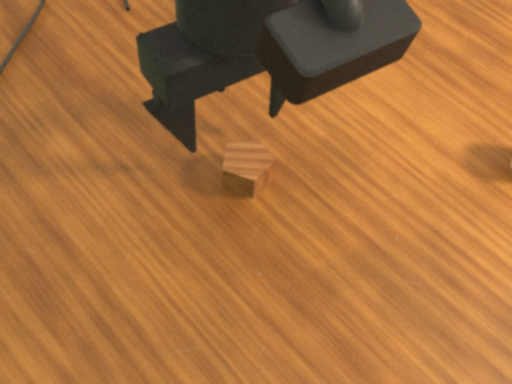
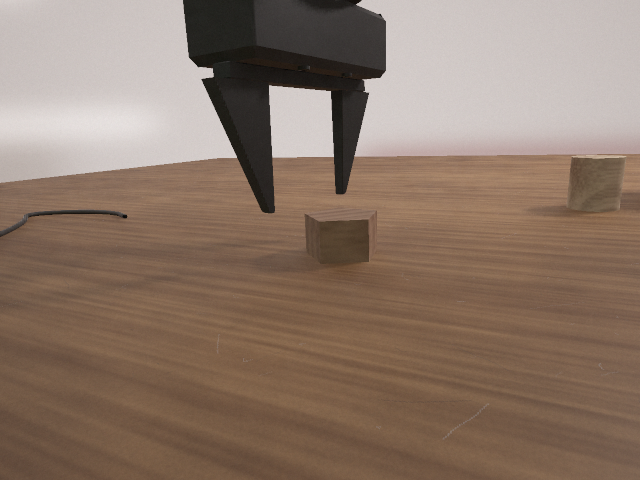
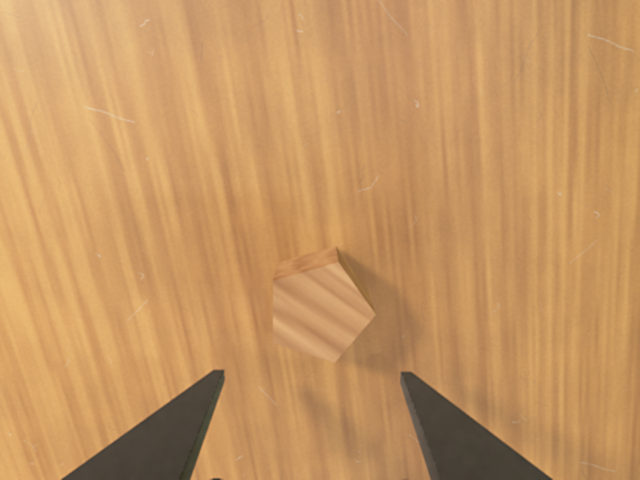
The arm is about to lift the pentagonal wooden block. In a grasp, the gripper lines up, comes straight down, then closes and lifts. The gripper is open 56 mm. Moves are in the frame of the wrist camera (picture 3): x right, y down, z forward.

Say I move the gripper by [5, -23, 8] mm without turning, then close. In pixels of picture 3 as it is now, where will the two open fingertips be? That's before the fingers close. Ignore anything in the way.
[245, 298] and [412, 300]

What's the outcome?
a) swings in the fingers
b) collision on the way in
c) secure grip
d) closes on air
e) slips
c

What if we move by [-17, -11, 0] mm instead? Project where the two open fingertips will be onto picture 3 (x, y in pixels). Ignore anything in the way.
[171, 340] and [347, 342]

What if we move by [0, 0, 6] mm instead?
[228, 369] and [396, 371]

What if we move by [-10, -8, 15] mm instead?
[204, 340] and [362, 341]
